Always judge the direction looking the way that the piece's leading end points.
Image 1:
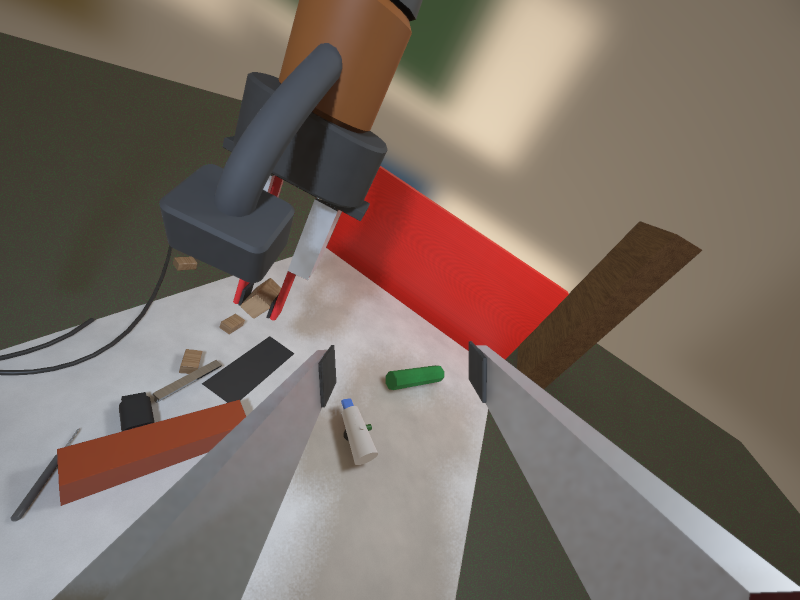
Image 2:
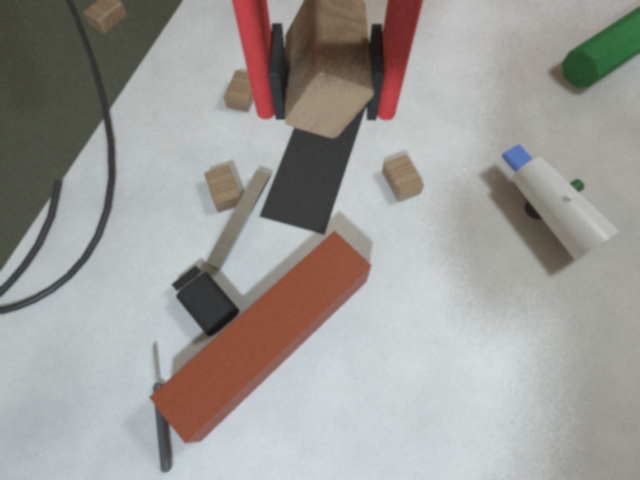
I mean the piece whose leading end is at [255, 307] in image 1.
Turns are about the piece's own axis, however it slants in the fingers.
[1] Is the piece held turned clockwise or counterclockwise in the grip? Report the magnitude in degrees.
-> 28 deg counterclockwise
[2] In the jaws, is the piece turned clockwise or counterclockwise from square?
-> counterclockwise
